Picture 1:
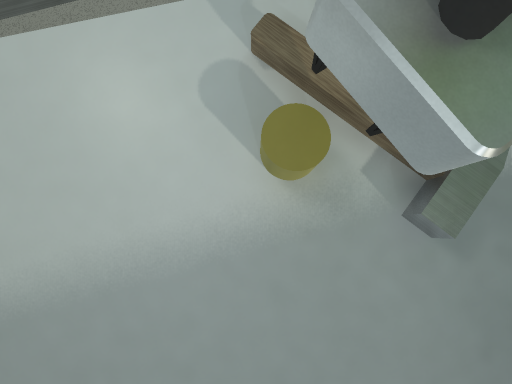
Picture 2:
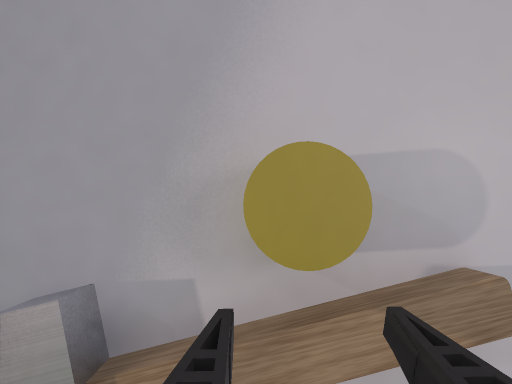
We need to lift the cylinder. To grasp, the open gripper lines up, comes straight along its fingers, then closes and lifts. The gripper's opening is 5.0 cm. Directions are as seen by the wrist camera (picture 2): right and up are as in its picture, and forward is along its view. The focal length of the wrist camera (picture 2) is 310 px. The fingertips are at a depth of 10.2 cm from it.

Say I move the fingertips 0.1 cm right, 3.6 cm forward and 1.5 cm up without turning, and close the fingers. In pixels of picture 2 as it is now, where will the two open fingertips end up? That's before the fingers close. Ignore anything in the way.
(240, 254) and (352, 253)

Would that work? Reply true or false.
false
